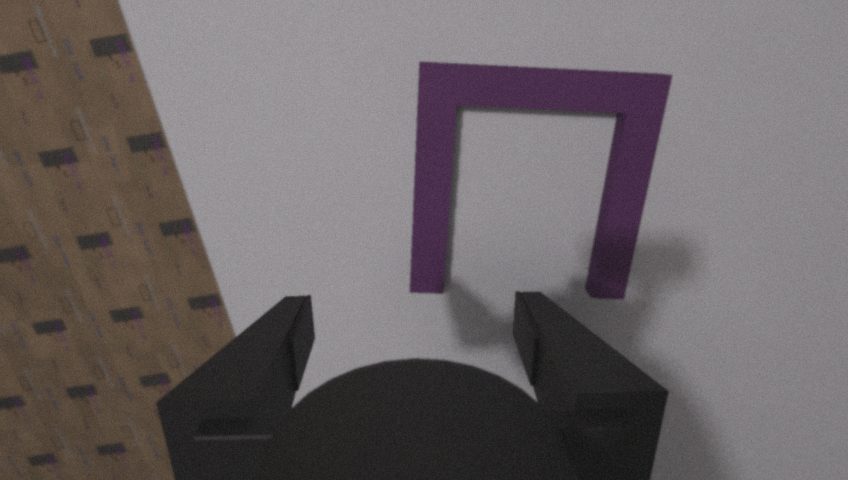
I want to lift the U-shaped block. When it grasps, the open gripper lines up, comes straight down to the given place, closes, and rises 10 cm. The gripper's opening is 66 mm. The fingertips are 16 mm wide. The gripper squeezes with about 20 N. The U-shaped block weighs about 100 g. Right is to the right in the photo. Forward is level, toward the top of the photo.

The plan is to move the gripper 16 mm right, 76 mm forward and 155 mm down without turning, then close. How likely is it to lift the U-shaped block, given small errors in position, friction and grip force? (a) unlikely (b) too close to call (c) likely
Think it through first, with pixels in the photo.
Open fingertips: (380, 55) and (498, 54)
Their height above the table: 6 mm
Way in: a finger hits the U-shaped block at (500, 70).
Answer: a
